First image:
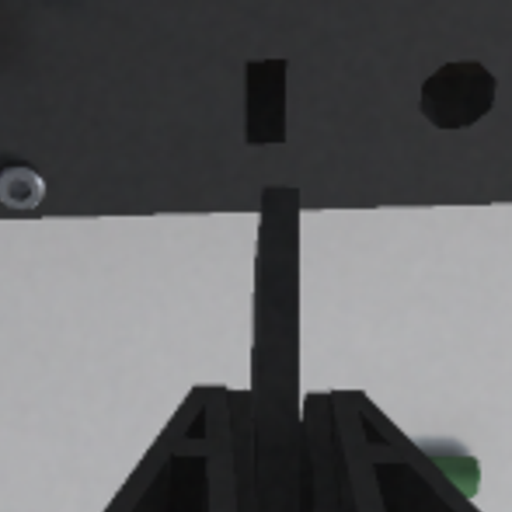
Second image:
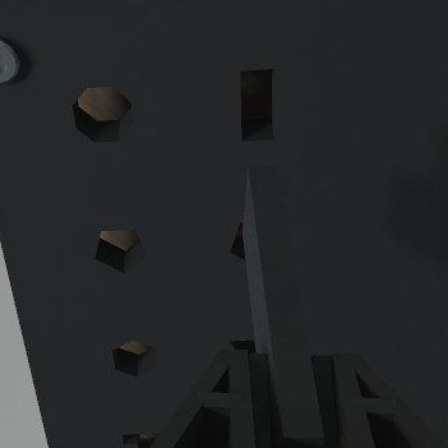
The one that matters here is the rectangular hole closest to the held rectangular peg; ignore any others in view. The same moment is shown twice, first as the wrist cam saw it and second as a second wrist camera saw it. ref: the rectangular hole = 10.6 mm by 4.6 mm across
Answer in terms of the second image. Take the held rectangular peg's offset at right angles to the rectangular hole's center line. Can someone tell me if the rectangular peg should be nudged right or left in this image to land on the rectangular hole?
It should be nudged right.
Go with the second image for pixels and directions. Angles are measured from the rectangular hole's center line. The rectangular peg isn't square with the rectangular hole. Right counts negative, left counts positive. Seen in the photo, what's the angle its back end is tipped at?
-1.9°
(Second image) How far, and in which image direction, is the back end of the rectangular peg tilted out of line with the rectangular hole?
1.9° to the right
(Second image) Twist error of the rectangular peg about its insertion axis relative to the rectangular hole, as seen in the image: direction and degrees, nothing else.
clockwise 5.2°
